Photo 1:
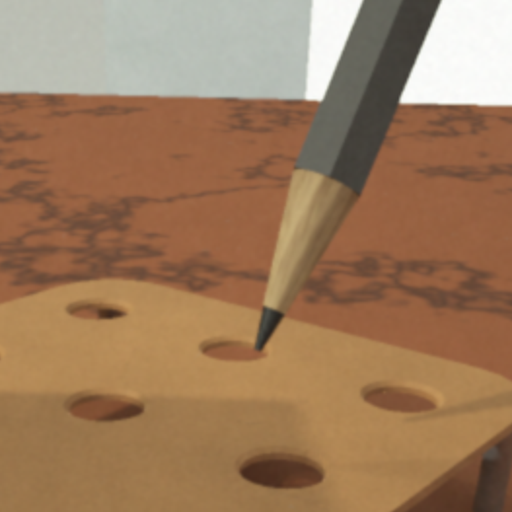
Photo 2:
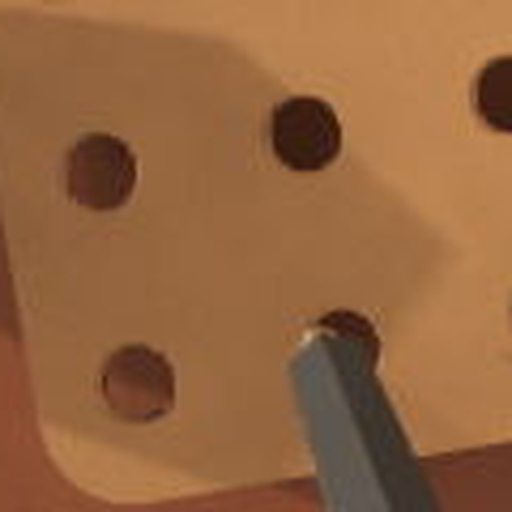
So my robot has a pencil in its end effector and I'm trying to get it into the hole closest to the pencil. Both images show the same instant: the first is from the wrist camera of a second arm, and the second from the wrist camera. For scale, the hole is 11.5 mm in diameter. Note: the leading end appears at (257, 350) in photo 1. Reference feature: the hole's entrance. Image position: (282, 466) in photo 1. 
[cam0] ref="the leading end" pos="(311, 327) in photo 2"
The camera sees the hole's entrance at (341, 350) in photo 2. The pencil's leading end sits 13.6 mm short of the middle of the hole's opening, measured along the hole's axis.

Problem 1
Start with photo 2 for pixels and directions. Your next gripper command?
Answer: Tilt the pencil's tail end 30° left, pivoting on its leading end. Shift the pencil 1.5 mm left and 7.5 mm toward the bottom of the picture. Then slide it straight in.
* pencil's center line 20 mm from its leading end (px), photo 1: (318, 202)
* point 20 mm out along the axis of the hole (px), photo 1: (292, 320)
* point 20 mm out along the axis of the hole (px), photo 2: (280, 396)
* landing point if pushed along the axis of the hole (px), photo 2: (351, 299)
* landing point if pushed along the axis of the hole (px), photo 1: (252, 444)

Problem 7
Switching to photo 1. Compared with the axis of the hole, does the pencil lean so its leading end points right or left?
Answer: left
